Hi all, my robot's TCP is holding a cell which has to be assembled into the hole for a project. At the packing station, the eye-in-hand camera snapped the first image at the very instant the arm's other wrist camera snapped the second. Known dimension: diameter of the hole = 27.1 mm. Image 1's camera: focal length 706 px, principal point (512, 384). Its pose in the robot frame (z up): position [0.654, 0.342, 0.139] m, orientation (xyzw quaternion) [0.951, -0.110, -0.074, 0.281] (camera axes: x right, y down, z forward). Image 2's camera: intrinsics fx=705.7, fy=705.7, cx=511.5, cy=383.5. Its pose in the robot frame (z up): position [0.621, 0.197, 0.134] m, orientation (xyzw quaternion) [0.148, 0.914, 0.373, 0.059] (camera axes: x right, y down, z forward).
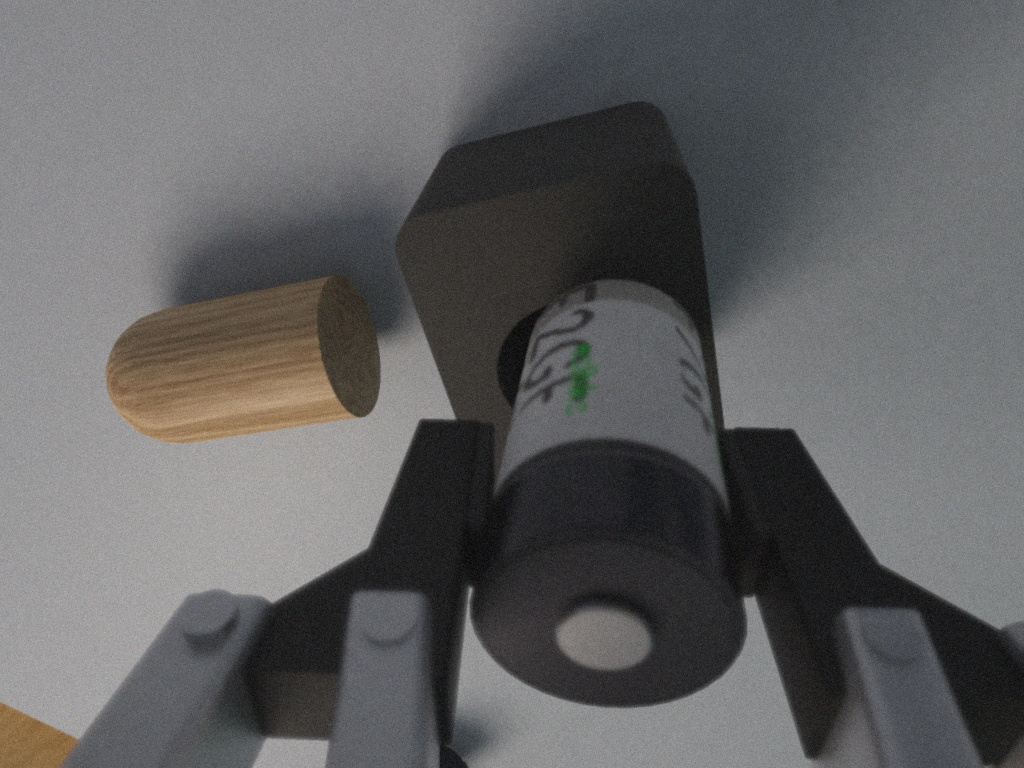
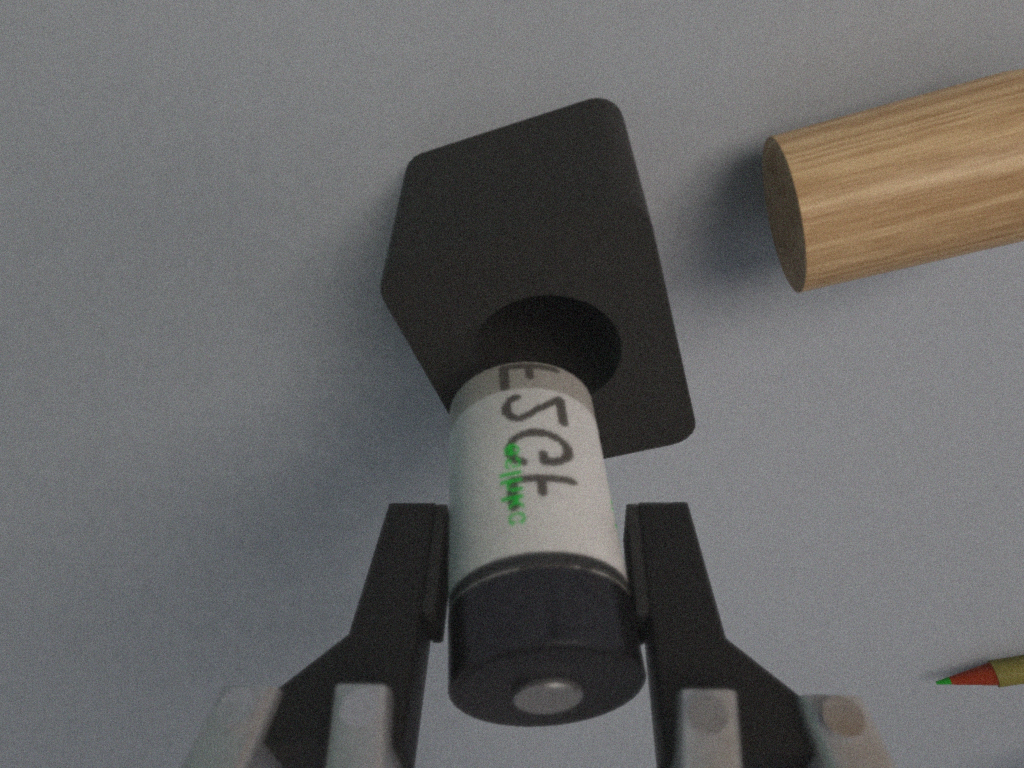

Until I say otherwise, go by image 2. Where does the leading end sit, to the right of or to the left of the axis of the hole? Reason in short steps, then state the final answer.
Leading end at (521, 413), hole at (546, 355)
Gap along the axis ≈ 7.0 mm
Pushed straight in, it lands at (520, 386)
Its miss has a component of 27.0 px to the left
Scale that way ≈ 5.42 px/mm
Offset = 27.0 / 5.42 = 5.0 mm
Answer: left

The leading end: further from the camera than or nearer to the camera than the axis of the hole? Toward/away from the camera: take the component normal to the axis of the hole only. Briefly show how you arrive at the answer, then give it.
Image 2: leading end at (521, 413), hole at (546, 355)
Image 1: leading end at (613, 356), hole at (577, 372)
Let g be the gap along the axis, d the offset away from image 2's camera, and s the offset to the right in image 2
s ≈ -5.0 mm
In image 2 it looks 10.3 mm out along the axis: 0.67 g + 0.74 d + 0.02 s = 10.3
In image 1 it looks -2.5 mm out along the axis: 0.54 g - 0.84 d - 0.06 s = -2.5
Solving: g = 6.9 mm, d = 7.8 mm
Answer: further

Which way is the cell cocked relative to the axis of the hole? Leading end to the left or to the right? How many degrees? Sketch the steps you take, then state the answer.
Leading end at (521, 413)
50 mm back along its center line: (547, 690)
If it were straight, that would be at (525, 692)
The difference has a component of 22.1 px to the right
At about 7.65 px/mm, that's 22.1 / 7.65 = 2.9 mm
Its rear end leans asin(2.9 / 50) = 3° that way, so its leading end points to the left
Answer: 3 degrees left
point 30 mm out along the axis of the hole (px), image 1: (576, 494)
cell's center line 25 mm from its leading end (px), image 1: (609, 460)
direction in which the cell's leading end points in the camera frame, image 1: [0.14, -0.55, 0.83]
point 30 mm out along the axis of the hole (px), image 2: (554, 488)
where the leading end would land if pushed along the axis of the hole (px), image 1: (611, 333)
